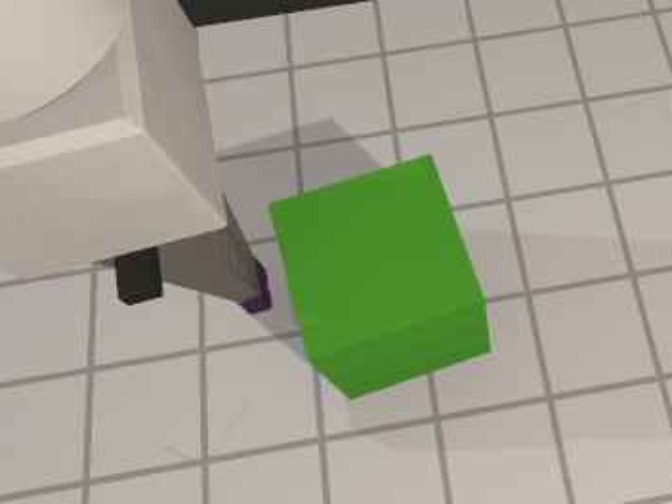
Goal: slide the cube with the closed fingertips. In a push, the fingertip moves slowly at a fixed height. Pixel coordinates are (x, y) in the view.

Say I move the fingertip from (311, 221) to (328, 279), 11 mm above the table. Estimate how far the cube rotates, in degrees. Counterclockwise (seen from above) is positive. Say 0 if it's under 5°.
24
